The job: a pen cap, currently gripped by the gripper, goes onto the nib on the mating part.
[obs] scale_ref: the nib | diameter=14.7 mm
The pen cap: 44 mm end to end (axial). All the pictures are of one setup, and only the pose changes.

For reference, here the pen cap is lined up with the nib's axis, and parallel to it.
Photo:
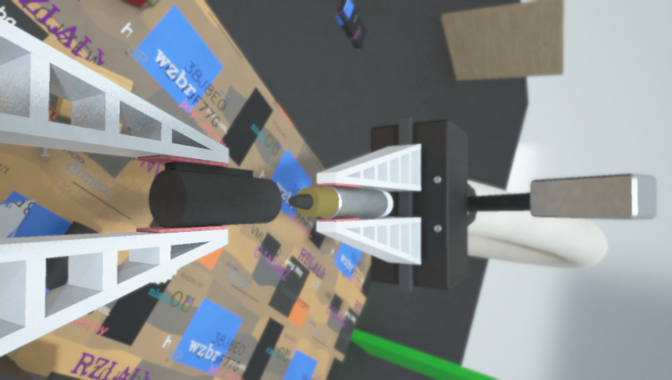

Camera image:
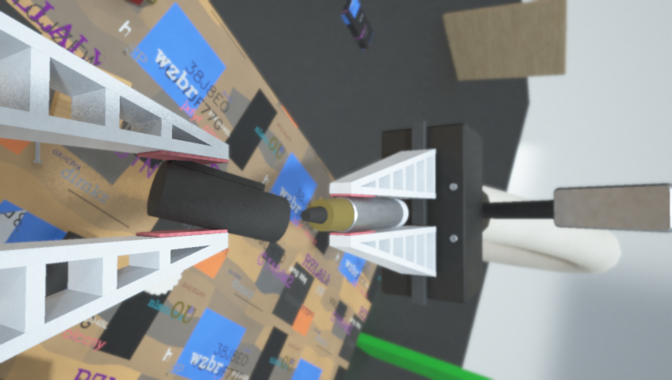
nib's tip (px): (305, 215)
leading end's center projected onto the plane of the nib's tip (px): (296, 219)

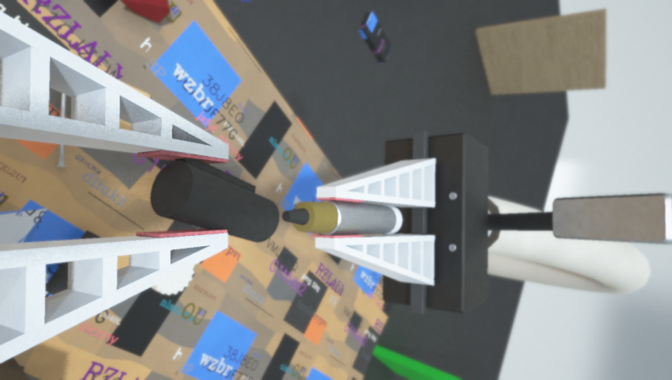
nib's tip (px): (286, 216)
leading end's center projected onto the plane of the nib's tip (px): (282, 220)

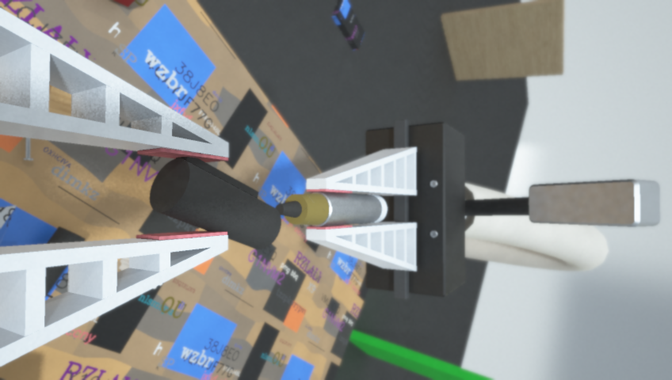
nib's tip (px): (279, 209)
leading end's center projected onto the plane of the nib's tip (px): (280, 226)

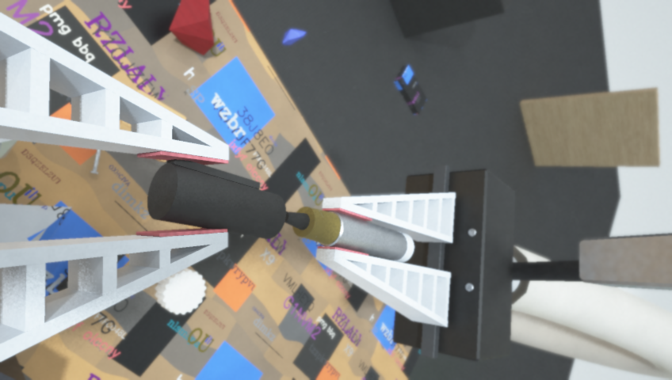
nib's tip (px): (284, 216)
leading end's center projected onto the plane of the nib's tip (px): (288, 221)

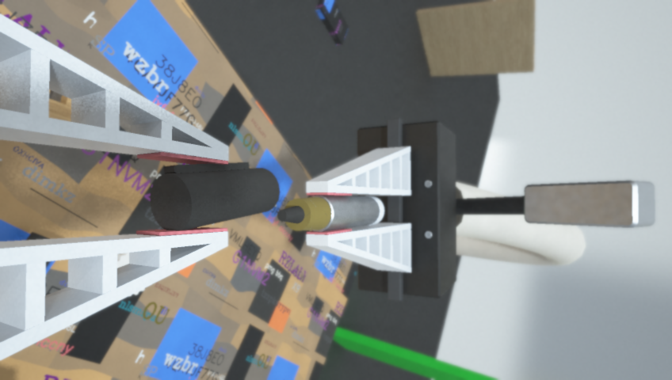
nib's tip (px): (281, 215)
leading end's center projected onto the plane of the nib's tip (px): (265, 190)

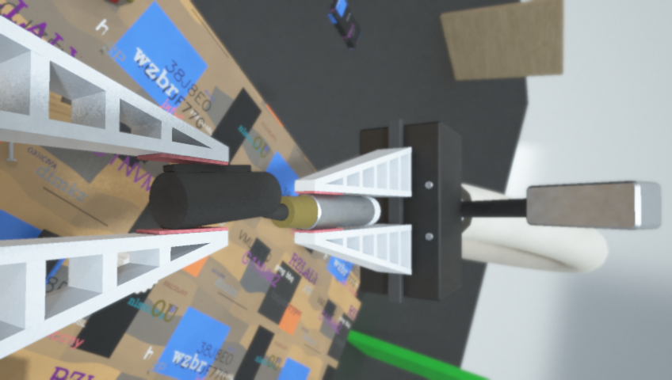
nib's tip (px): (264, 212)
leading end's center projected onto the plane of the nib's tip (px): (265, 193)

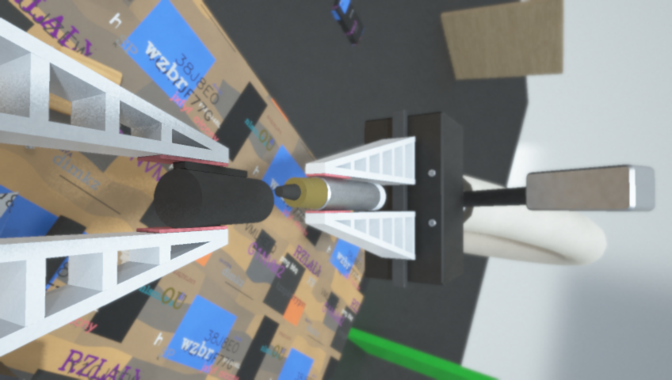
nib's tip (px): (278, 191)
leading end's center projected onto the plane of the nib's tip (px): (272, 201)
